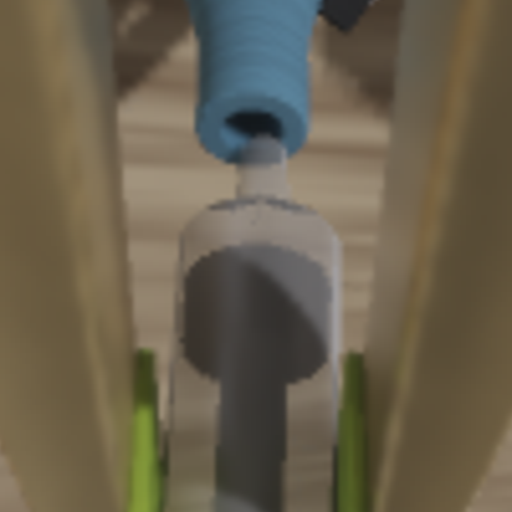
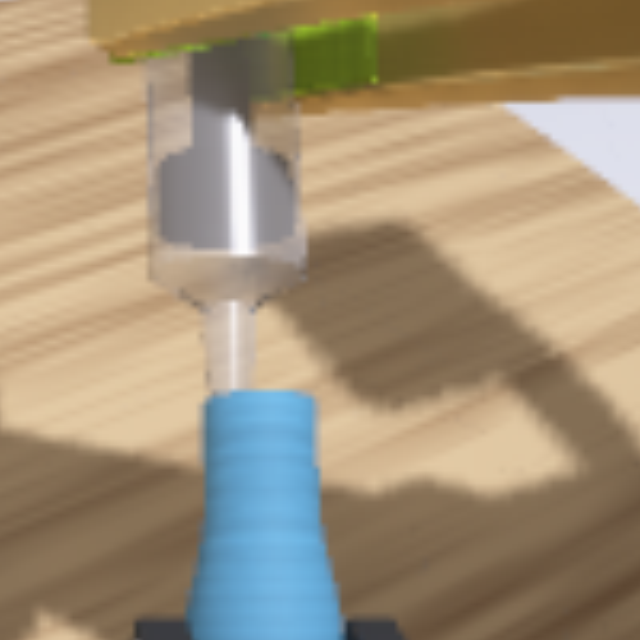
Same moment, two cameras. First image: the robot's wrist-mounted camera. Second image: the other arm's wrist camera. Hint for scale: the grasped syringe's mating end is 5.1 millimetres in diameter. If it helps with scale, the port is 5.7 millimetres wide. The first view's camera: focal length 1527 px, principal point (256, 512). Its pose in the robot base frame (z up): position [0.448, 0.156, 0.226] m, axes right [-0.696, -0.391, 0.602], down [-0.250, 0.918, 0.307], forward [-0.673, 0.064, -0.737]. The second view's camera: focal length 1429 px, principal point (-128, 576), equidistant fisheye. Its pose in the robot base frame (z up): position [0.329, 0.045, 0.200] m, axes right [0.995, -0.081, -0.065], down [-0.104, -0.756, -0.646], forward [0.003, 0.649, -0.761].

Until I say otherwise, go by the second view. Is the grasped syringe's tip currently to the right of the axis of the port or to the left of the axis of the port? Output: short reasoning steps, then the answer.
Tip at (230, 397), port at (258, 398)
Gap along the axis ≈ 0.2 mm
Pushed straight in, it lands at (230, 399)
Its miss has a component of 28.6 px to the left
Scale that way ≈ 11.18 px/mm
Offset = 28.6 / 11.18 = 2.6 mm
Final answer: left
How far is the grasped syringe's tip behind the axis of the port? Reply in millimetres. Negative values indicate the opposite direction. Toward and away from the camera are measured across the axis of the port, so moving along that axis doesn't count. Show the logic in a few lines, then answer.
The second view: tip at (230, 397), port at (258, 398)
The first view: tip at (263, 151), port at (252, 132)
Let g be the gap along the axis, d the offset away from the second view's camera, and s the offset to the right in the second view
s ≈ -2.6 mm
In the second view it looks 0.2 mm out along the axis: 0.99 g - 0.16 d = 0.2
In the first view it looks 1.1 mm across the axis (right is positive): -0.87 d - 0.5 s = 1.1
Solving: g = 0.2 mm, d = 0.2 mm
Final answer: 0.2
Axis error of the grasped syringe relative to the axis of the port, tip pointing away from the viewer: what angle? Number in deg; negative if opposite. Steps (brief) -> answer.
Tip at (230, 397)
30 mm back along its center line: (219, 84)
If it were straight, that would be at (214, 81)
The difference has a component of 2.9 px away from the viewer
At about 3.91 px/mm, that's 2.9 / 3.91 = 0.7 mm
Its rear end leans asin(0.7 / 30) = 1° that way, so its tip points toward the viewer
Final answer: -1
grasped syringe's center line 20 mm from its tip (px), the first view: (256, 333)
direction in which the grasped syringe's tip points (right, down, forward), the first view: [0.04, -0.88, 0.48]
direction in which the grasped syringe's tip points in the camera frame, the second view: [-0.02, 1.00, -0.06]
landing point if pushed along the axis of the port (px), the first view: (263, 150)
